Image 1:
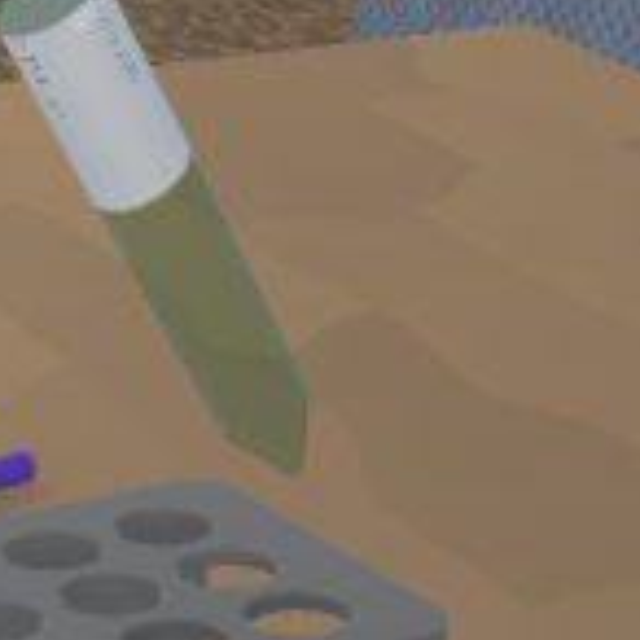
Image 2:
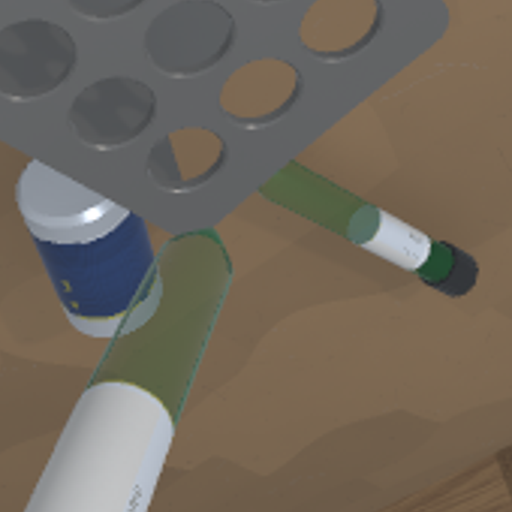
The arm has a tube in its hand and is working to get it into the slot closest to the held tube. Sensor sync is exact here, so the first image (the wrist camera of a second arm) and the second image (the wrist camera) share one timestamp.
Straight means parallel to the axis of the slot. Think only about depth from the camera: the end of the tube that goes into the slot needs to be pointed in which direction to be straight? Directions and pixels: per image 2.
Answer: Toward the camera
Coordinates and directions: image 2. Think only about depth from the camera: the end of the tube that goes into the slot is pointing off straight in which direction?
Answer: Away from the camera
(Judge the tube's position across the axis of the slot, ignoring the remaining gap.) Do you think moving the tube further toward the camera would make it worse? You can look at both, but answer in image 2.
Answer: Yes
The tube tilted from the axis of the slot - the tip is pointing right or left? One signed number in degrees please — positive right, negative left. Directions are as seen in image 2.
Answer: 21
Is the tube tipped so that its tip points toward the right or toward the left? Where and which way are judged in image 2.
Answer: Its tip points toward the right.
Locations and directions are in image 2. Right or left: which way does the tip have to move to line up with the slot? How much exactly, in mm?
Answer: Right, 0.2 mm
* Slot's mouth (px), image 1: (299, 612)
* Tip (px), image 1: (293, 466)
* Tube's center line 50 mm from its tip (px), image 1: (159, 210)
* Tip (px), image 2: (210, 235)
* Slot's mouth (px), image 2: (186, 161)
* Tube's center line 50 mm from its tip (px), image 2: (136, 395)
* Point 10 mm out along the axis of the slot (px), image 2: (196, 192)
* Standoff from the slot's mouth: 23.8 mm
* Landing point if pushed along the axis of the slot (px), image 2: (184, 156)
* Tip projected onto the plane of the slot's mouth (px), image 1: (289, 612)
